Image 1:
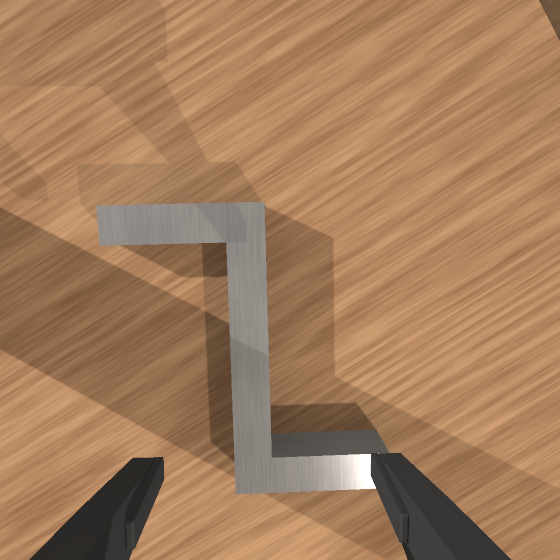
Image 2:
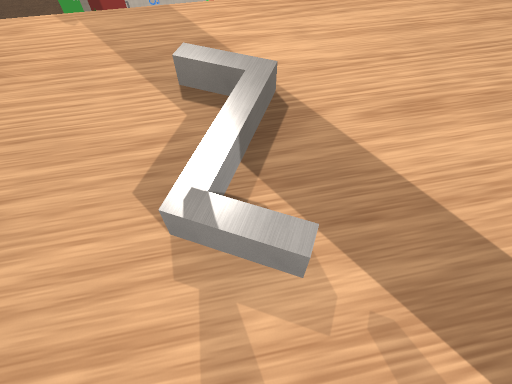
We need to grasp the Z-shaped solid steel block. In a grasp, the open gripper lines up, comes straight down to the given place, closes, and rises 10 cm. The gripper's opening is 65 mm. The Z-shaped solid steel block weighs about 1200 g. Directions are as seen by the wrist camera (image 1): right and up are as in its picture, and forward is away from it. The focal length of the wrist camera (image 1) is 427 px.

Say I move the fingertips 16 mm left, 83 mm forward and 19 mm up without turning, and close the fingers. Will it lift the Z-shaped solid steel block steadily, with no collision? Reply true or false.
false
